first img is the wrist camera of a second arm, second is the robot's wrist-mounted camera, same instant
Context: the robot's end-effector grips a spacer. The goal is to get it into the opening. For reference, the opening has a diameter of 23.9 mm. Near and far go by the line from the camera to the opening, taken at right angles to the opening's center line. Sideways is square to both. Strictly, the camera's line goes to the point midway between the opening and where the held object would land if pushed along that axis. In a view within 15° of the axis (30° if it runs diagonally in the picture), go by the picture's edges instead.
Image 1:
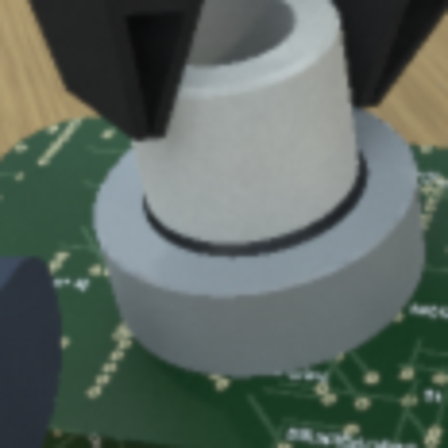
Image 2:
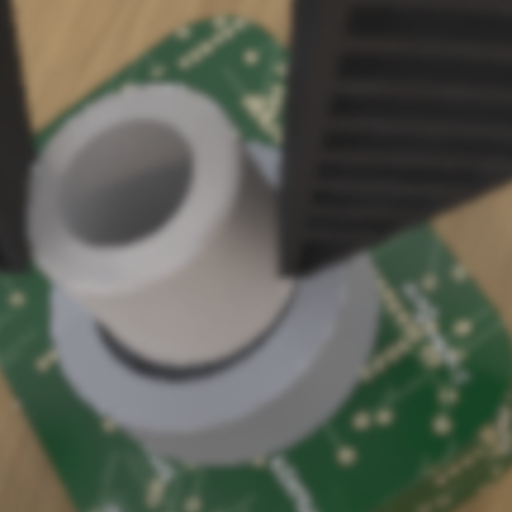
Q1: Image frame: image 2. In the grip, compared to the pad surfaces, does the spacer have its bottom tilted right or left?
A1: right
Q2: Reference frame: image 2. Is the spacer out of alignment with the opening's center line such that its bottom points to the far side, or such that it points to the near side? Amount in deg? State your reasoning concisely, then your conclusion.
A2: Bottom at (198, 265)
10 mm back along its center line: (160, 222)
If it were straight, that would be at (160, 222)
The difference has a component of 0.0 px to the near side
At about 7.94 px/mm, that's 0.0 / 7.94 = 0.0 mm
Its rear end leans asin(0.0 / 10) = 0° that way
Final answer: 0 degrees
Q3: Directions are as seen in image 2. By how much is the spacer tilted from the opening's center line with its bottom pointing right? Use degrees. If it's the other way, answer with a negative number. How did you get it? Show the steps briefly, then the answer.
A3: Bottom at (198, 265)
10 mm back along its center line: (160, 222)
If it were straight, that would be at (160, 222)
The difference has a component of 0.0 px left
At about 10.04 px/mm, that's 0.0 / 10.04 = 0.0 mm
Its rear end leans asin(0.0 / 10) = 0° that way
Final answer: 0
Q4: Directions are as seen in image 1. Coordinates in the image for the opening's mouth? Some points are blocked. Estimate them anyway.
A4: (256, 183)
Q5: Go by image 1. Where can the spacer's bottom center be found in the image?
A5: (252, 173)
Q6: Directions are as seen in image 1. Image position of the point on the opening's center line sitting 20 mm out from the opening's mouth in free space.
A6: (225, 23)
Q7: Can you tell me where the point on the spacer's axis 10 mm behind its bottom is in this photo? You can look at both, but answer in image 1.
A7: (237, 97)
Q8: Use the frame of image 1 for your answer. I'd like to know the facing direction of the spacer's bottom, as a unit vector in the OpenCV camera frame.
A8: [0.06, 0.82, 0.57]
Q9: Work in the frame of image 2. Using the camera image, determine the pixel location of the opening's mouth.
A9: (193, 278)
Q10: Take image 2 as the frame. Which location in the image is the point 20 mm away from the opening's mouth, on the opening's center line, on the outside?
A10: (112, 189)
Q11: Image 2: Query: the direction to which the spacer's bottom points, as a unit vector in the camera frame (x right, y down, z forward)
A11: [0.35, 0.21, 0.91]
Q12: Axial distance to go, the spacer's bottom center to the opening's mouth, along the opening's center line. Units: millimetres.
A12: 0.1 mm
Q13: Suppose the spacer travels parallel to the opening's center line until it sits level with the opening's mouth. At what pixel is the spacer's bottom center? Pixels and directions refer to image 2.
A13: (199, 265)
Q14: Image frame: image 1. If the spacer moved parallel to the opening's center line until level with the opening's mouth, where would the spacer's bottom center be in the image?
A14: (252, 175)
